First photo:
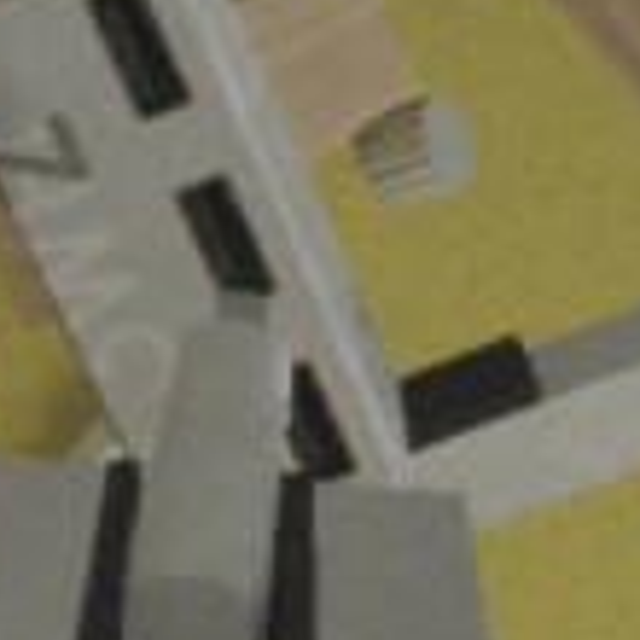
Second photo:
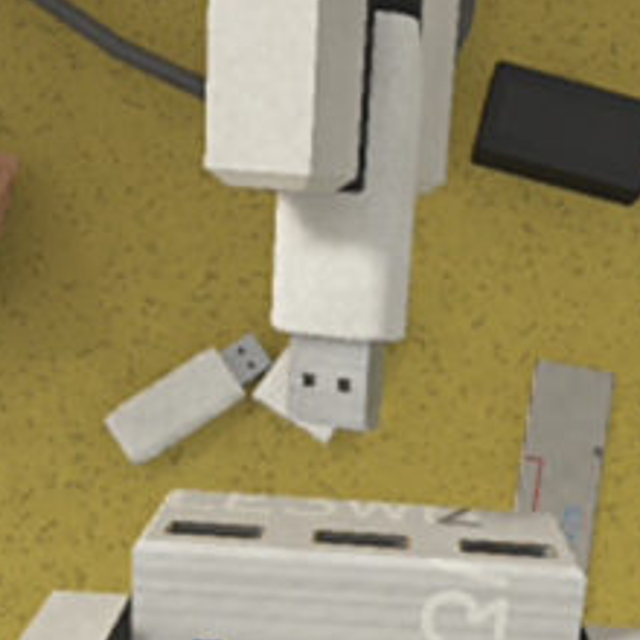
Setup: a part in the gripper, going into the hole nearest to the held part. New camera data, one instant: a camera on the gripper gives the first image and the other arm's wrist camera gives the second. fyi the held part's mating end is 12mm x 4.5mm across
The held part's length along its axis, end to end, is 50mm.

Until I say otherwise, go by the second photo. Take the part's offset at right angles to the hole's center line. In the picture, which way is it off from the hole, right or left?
left

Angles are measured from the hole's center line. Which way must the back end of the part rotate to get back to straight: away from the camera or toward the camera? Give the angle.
Toward the camera, 3°

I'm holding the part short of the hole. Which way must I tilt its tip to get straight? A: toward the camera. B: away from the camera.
B
